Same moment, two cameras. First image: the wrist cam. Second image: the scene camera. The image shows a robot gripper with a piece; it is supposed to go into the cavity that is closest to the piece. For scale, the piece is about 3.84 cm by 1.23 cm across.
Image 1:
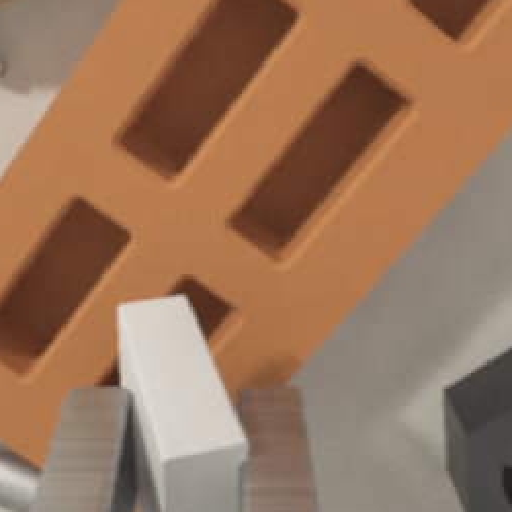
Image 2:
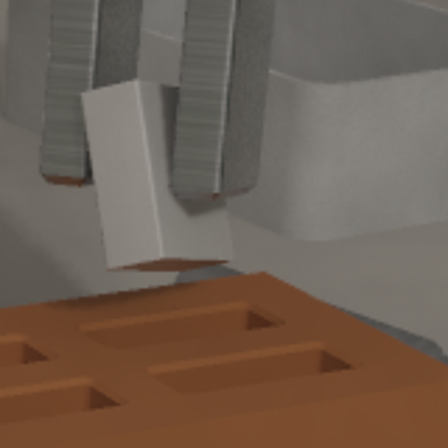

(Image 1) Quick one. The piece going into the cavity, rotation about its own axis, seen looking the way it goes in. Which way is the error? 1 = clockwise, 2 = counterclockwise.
2

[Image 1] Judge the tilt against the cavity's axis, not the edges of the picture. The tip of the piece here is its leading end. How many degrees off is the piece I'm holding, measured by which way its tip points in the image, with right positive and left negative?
-23°

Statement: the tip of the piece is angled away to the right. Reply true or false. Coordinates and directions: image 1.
false

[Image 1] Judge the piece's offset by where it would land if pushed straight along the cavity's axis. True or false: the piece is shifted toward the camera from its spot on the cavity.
True

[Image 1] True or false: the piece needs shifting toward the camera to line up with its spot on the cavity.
False

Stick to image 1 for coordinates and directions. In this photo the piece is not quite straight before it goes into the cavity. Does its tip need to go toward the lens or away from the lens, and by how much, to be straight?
Away from the lens, 11°

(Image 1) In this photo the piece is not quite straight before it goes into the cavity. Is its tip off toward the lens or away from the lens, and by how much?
Toward the lens, 11°

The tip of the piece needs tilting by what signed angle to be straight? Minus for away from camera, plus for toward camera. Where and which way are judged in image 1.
-11°
